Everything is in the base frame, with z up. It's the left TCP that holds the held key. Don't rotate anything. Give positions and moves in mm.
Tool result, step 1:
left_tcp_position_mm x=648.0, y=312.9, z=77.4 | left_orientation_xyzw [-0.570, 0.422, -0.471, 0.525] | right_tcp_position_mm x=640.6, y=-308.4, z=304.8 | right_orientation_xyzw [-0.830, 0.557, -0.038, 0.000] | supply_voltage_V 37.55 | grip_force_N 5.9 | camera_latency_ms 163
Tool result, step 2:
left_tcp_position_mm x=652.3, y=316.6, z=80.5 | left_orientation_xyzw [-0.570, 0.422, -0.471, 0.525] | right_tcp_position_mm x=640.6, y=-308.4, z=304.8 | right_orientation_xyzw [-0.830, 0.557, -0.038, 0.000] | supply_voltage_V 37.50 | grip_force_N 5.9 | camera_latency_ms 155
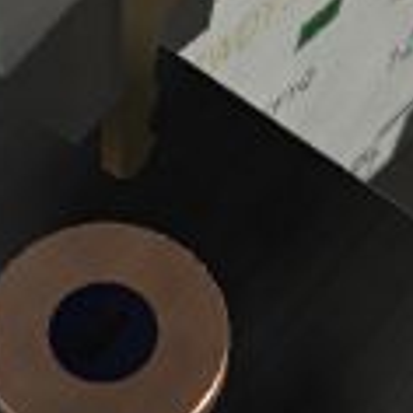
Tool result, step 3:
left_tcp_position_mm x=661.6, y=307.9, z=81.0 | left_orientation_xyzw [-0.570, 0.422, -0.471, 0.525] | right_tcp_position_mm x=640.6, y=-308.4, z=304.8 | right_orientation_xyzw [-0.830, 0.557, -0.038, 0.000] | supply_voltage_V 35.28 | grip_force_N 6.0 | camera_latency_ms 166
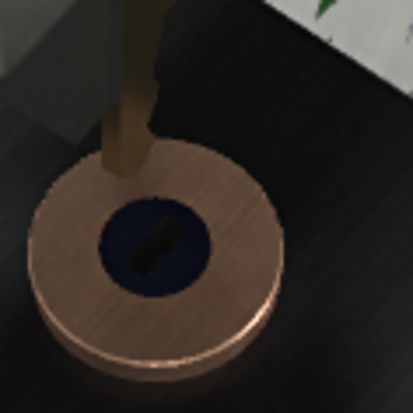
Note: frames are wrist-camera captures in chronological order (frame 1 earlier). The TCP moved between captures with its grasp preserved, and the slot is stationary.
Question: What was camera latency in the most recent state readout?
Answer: 166 ms
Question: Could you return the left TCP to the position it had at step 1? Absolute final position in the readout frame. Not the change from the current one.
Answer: x=648.0, y=312.9, z=77.4
